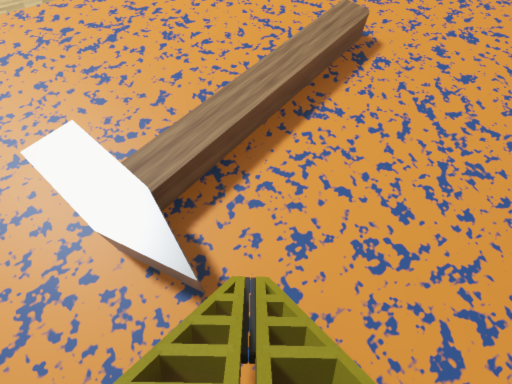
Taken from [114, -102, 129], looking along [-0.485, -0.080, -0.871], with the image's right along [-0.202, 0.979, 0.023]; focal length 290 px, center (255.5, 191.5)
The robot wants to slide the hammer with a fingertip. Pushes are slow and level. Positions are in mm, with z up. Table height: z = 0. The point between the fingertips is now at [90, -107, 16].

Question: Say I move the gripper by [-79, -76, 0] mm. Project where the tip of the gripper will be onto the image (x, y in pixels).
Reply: [142, 103]

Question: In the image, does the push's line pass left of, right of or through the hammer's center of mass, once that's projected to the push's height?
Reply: Right of it

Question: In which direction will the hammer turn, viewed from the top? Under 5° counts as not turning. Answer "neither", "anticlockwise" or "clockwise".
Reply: anticlockwise
